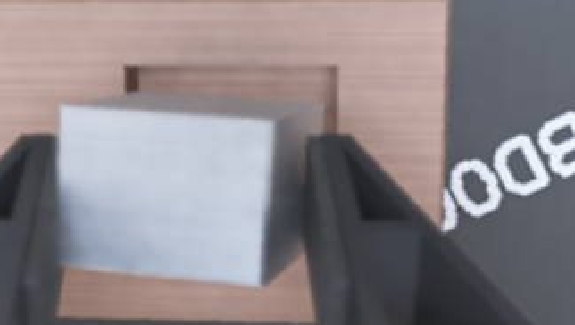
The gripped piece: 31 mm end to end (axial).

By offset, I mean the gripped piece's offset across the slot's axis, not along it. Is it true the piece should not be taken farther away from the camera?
No
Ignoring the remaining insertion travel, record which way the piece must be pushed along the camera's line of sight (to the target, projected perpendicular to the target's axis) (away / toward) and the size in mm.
Away, 1.9 mm
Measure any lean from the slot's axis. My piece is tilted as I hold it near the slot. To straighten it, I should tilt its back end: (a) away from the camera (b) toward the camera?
a
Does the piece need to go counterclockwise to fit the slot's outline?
Yes
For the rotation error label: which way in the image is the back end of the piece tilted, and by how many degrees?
Left, 12°
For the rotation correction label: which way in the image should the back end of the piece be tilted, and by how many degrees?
Right, 12°
